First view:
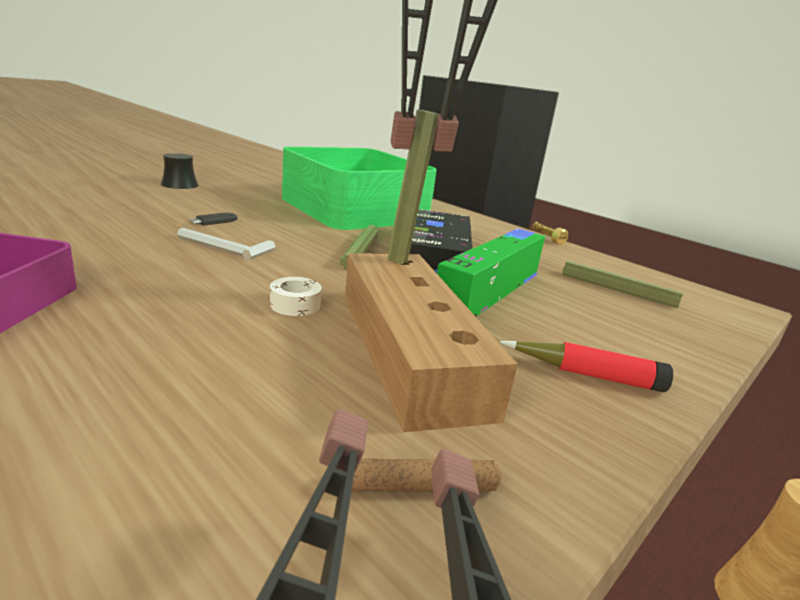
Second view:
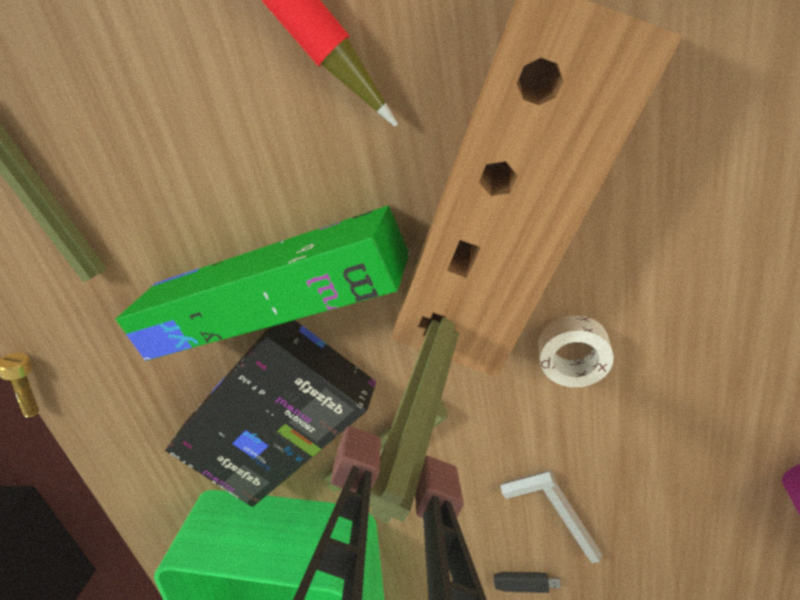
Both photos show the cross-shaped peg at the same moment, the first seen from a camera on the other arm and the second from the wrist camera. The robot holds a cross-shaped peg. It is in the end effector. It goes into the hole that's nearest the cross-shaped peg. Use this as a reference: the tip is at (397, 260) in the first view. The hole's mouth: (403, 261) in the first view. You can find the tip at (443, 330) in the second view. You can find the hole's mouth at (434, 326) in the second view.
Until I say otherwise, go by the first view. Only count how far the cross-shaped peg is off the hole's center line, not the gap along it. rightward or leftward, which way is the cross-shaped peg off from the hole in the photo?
leftward
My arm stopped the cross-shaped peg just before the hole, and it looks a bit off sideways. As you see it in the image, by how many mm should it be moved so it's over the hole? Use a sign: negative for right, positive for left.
-3.7 mm
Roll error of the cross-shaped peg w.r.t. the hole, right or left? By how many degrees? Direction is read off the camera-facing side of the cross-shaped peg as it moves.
Left, 4°
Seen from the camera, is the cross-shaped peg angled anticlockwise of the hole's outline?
No
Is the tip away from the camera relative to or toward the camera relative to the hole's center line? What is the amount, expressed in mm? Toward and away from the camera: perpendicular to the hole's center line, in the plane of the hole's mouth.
Toward, 1.3 mm
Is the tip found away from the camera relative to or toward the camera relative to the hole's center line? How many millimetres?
Toward, 1.3 mm
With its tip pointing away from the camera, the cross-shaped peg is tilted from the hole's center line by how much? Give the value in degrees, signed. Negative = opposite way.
-1
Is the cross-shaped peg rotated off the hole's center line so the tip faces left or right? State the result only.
Left
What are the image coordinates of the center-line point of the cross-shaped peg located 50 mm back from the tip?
(414, 178)
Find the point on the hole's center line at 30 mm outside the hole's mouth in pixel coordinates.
(409, 213)
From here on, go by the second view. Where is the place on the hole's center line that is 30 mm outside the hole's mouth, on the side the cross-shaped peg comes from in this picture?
(425, 374)
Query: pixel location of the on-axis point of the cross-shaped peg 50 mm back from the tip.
(416, 413)
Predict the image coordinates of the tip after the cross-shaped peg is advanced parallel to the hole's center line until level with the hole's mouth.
(443, 330)
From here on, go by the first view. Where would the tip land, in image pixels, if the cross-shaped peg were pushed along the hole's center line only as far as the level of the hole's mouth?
(397, 261)
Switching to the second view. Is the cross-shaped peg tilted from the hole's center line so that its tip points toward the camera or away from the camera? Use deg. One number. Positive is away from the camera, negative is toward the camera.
1
